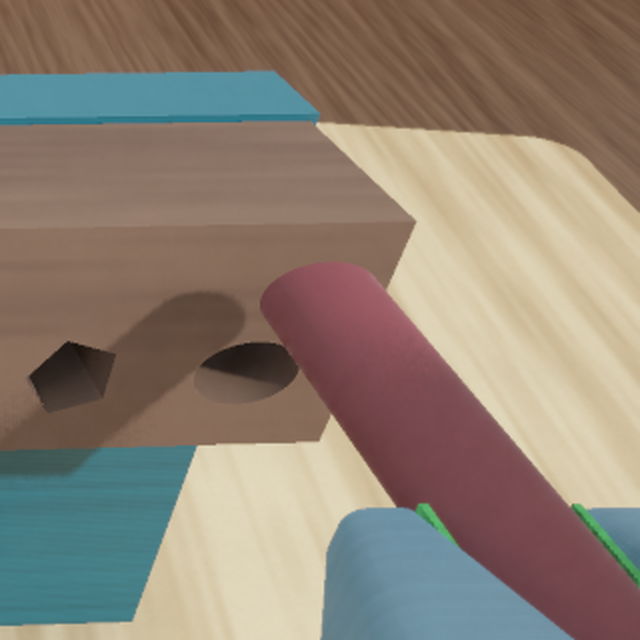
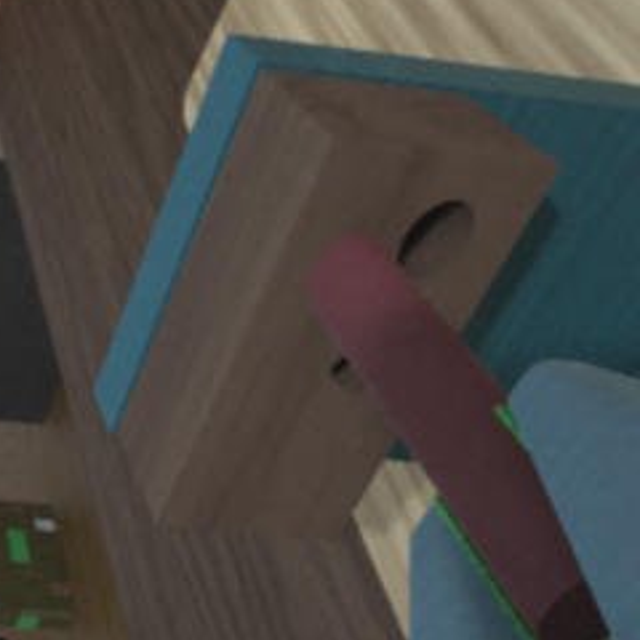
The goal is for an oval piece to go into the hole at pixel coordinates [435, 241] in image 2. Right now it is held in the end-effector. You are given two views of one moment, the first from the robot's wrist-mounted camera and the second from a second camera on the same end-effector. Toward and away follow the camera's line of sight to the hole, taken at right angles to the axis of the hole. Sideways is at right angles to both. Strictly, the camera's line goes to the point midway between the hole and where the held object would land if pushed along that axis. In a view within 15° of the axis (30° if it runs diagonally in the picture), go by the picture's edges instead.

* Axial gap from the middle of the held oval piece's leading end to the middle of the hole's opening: 8.3 mm

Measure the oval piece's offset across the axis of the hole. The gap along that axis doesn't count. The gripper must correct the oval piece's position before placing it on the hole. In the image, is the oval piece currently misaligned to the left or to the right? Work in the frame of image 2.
To the left

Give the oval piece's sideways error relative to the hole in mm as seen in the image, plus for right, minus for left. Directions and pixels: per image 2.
-9.6 mm

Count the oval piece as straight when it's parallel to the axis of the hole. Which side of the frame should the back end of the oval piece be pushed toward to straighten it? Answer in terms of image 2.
Right
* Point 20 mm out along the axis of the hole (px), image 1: (336, 497)
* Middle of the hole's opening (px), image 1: (246, 373)
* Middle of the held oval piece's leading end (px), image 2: (343, 272)

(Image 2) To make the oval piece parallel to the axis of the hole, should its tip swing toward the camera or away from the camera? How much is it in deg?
Away, 2°
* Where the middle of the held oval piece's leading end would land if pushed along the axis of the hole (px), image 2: (314, 238)
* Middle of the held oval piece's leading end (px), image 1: (318, 297)

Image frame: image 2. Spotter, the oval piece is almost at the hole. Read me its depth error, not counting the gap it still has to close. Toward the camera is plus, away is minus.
+11.8 mm
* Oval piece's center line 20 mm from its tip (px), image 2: (424, 381)
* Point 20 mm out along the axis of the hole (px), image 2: (529, 331)
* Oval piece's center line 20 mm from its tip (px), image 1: (420, 429)
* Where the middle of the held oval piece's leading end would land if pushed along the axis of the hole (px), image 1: (279, 251)

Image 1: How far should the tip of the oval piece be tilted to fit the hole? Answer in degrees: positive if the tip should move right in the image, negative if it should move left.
-2°

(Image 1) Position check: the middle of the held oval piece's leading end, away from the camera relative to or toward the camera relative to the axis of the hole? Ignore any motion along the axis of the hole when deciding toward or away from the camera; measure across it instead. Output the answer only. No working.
Toward

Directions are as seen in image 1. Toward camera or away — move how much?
11.8 mm away from the camera.
